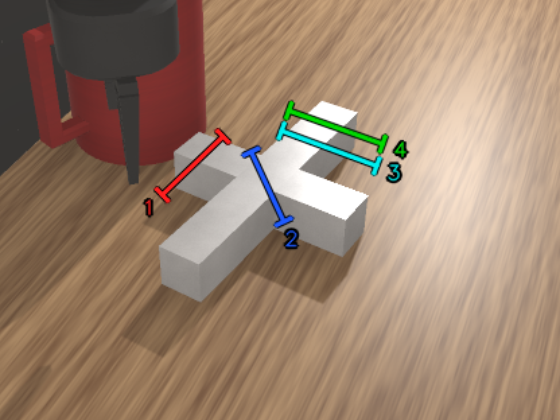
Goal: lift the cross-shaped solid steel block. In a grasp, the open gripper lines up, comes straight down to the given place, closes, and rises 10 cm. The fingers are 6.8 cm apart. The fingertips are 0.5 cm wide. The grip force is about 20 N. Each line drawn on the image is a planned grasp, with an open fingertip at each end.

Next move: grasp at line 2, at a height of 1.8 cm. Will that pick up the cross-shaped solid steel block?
Yes
